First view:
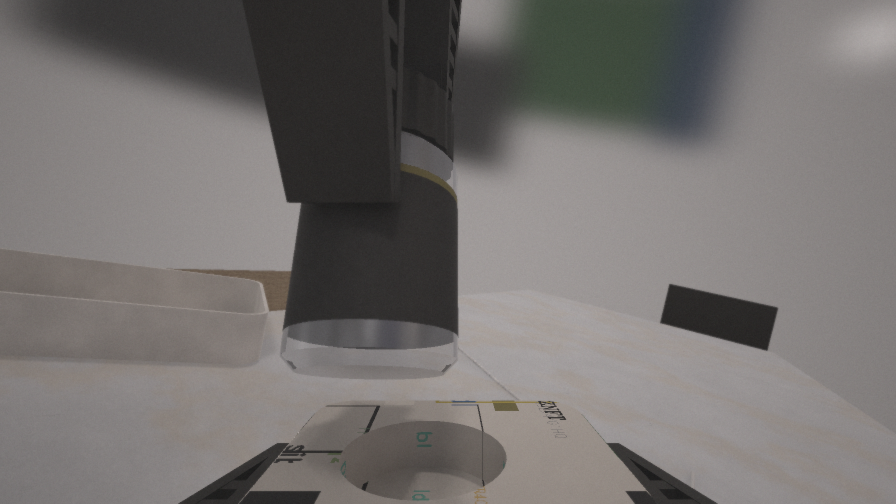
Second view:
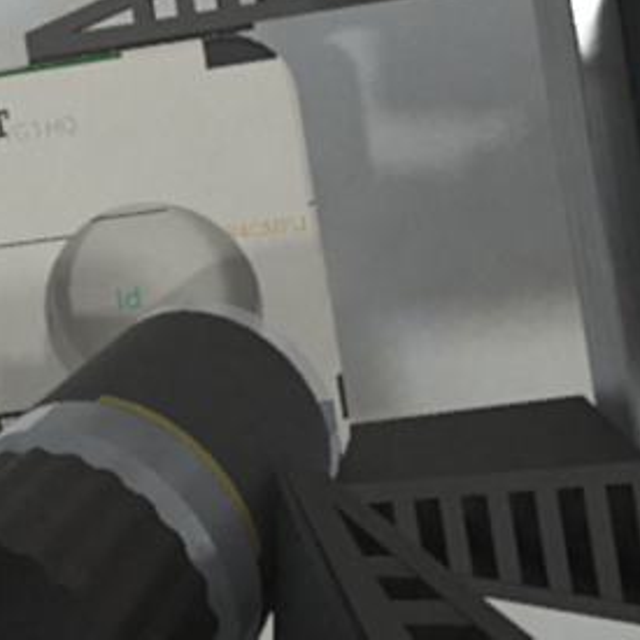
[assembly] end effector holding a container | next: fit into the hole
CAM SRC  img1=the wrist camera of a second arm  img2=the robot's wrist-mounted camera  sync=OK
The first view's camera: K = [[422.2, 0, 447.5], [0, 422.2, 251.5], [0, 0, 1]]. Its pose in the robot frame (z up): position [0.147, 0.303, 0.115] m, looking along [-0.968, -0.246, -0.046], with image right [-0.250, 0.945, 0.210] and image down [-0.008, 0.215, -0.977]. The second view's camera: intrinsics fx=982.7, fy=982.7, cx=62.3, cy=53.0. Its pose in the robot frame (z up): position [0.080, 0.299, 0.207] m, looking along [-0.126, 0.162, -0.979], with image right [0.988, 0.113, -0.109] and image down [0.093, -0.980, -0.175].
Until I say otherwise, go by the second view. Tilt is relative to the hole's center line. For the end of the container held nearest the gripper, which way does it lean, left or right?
left

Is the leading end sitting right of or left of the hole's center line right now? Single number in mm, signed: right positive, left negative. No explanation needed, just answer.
8.4

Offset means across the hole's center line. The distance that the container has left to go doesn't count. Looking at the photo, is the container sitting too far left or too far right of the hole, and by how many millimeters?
Too far right, 8.4 mm

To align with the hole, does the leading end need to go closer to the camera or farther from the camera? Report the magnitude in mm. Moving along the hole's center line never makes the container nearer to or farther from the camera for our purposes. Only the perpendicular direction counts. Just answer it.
closer, 6.3 mm

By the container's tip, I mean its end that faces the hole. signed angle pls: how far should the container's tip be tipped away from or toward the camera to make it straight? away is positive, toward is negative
+4°

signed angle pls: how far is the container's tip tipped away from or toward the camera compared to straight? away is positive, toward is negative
-4°
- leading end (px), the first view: [370, 373]
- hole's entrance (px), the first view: [423, 453]
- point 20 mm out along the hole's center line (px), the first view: [423, 334]
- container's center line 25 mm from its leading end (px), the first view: [380, 224]
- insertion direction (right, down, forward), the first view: [0.00, 1.00, -0.01]
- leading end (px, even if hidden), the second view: [221, 412]
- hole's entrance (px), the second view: [152, 310]
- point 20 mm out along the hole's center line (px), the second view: [144, 367]
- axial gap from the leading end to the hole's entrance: 15.3 mm
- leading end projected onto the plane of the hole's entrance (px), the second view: [217, 363]
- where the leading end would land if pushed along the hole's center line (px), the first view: [370, 474]

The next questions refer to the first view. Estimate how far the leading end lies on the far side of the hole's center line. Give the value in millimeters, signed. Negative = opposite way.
-6.2
